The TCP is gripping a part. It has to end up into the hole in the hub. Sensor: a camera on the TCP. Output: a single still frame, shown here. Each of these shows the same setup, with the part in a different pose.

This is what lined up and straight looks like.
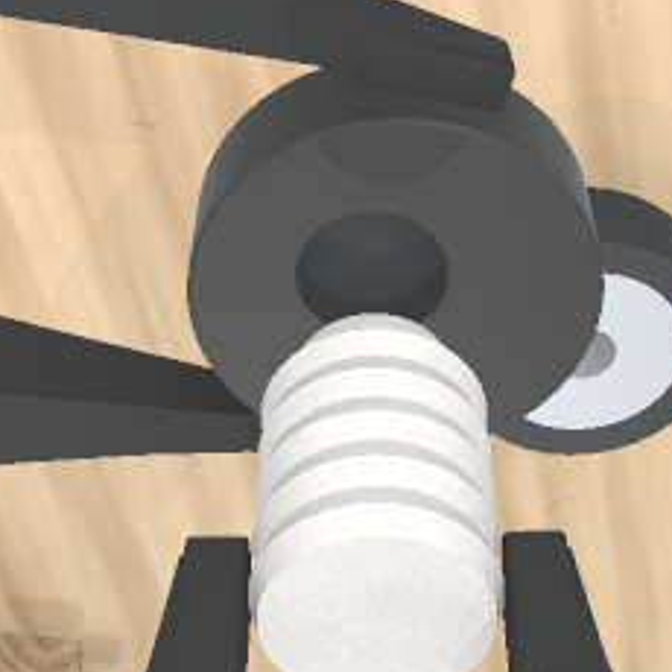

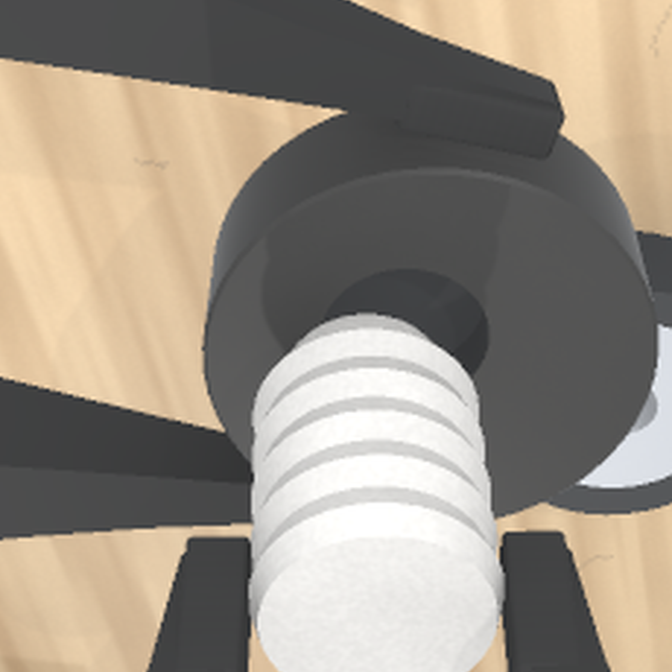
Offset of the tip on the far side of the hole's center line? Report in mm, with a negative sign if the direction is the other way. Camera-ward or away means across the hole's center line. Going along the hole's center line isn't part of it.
4.4
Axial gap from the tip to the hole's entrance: 1.5 mm

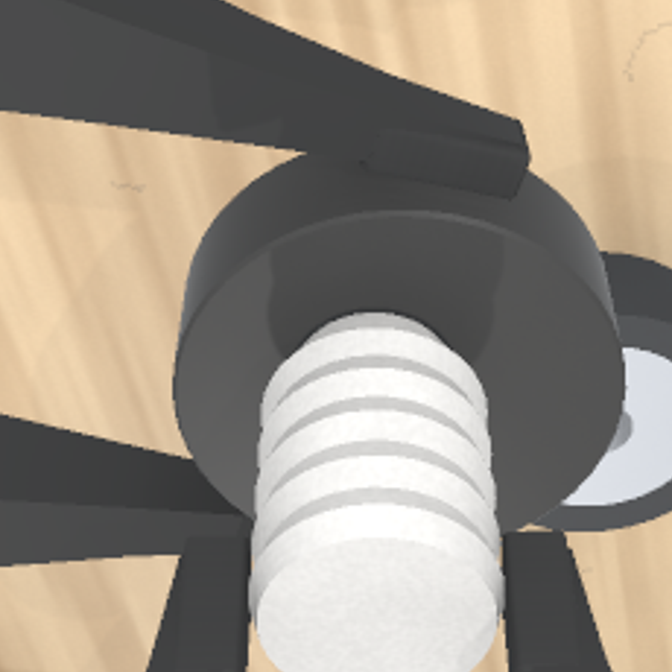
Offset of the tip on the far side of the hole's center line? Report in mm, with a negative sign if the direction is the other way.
0.0
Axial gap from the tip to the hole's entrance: 0.2 mm
